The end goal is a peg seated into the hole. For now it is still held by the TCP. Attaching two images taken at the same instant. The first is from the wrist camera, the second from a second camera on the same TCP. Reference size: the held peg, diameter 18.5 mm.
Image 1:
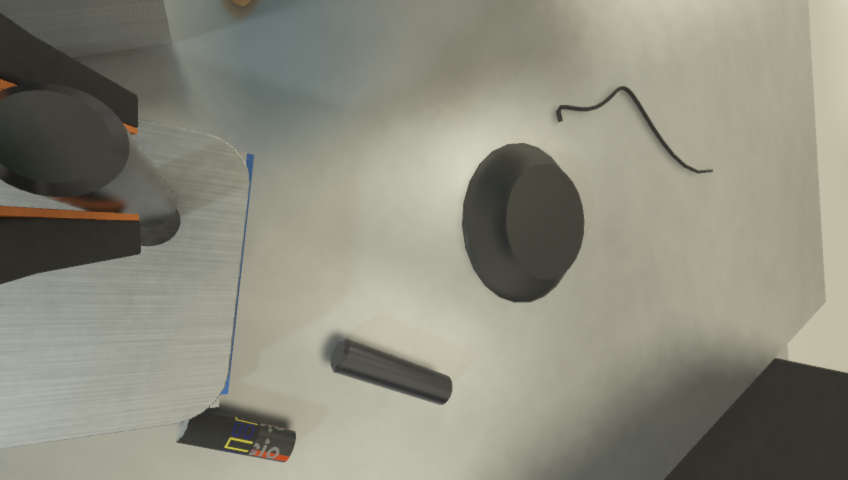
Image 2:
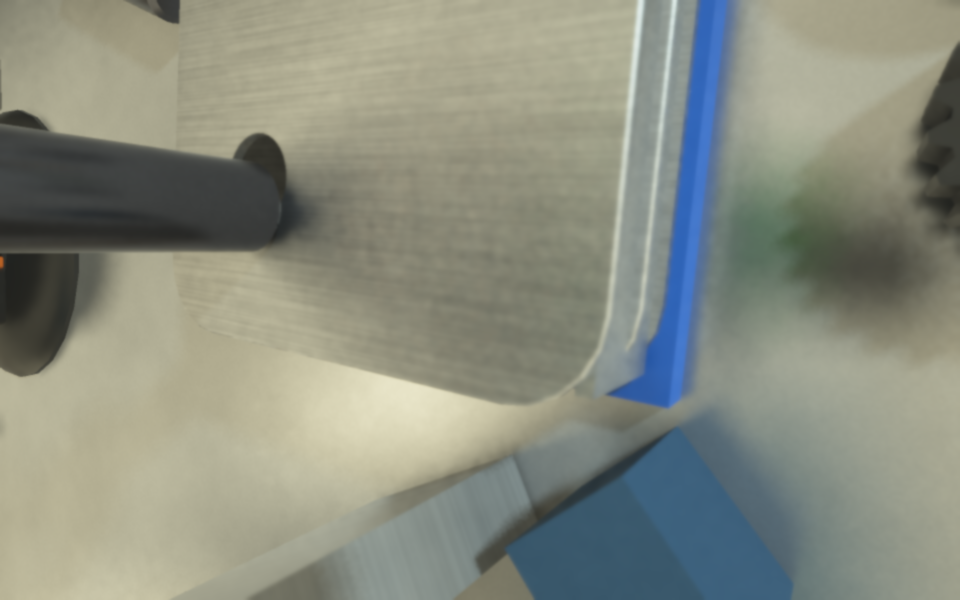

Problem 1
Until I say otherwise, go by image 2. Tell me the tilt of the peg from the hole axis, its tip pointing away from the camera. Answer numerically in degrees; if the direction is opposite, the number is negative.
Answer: 1

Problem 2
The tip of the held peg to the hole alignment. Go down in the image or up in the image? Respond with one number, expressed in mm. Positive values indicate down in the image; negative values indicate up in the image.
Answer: -6.0

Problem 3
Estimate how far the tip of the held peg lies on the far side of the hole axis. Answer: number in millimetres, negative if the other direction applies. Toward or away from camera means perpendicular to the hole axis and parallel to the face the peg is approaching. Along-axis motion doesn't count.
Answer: -1.6

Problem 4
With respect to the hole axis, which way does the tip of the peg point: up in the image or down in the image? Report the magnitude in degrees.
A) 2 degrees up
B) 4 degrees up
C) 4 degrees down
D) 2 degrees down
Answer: A

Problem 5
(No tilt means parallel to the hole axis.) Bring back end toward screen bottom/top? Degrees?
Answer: Toward screen top, 2°
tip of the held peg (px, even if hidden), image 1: (146, 202)
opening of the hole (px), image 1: (148, 219)
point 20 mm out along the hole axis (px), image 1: (137, 216)
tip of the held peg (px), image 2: (257, 207)
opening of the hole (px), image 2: (256, 178)
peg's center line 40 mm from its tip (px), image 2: (34, 191)
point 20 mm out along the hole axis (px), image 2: (162, 163)
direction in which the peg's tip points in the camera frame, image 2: [0.52, -0.07, 0.85]
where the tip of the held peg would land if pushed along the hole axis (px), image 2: (259, 207)
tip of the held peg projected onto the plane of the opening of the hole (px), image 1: (146, 202)

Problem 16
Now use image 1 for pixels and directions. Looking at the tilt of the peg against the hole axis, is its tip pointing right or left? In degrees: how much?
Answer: right, 1 degree

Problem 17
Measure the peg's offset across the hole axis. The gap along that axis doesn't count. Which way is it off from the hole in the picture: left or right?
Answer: Left
